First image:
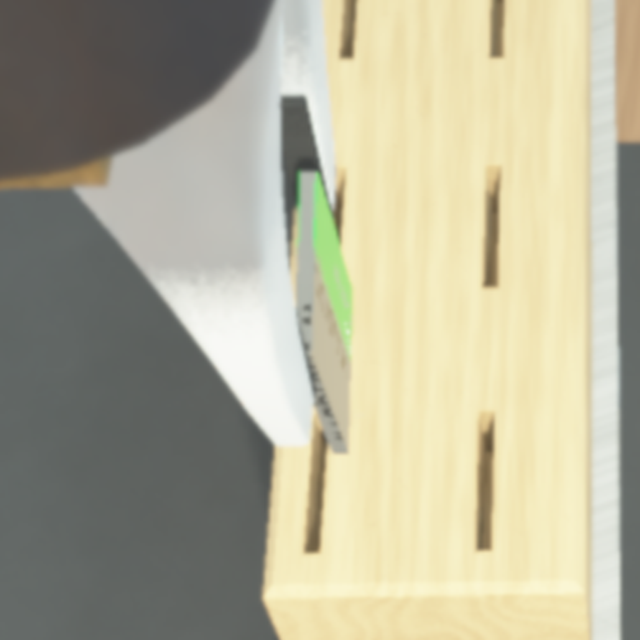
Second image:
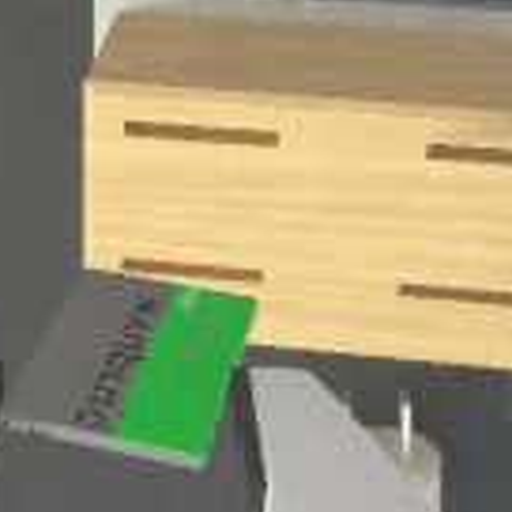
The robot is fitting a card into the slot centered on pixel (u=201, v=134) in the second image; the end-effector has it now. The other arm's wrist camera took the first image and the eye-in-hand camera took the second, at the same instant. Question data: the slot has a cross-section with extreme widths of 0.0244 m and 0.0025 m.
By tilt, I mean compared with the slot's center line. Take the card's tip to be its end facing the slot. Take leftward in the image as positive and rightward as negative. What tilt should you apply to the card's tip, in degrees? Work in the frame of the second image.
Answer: 9°

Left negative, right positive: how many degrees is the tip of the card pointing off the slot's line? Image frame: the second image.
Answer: 9°

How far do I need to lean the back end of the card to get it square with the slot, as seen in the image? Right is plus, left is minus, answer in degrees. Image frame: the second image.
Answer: 9°

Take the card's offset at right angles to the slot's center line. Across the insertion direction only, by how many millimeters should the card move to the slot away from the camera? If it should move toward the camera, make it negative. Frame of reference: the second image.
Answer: -8.9 mm

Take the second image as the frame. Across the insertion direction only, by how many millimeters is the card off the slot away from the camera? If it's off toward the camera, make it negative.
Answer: +8.9 mm

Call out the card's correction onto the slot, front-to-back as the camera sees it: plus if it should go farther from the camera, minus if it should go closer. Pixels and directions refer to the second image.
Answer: -8.9 mm

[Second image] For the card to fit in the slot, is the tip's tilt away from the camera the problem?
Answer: No
